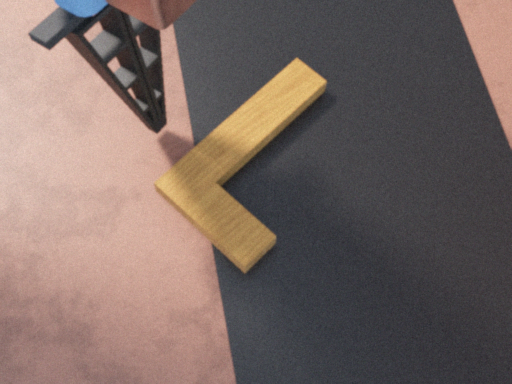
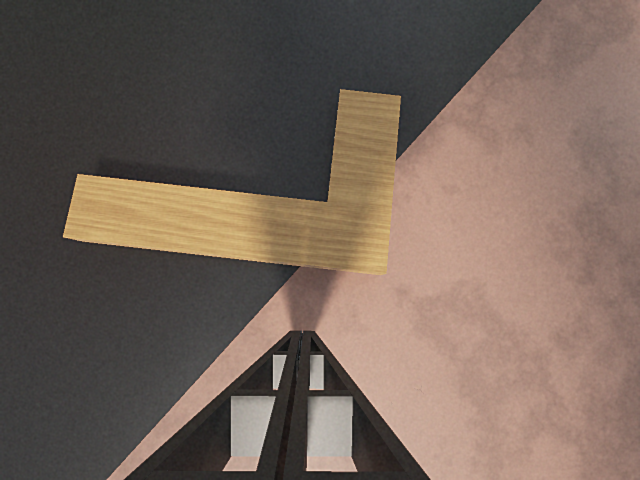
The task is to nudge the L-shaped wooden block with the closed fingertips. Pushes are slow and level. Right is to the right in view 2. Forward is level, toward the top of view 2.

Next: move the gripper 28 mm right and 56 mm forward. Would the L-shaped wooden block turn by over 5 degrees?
Yes

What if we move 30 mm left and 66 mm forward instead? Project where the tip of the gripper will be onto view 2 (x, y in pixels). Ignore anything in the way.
[239, 192]
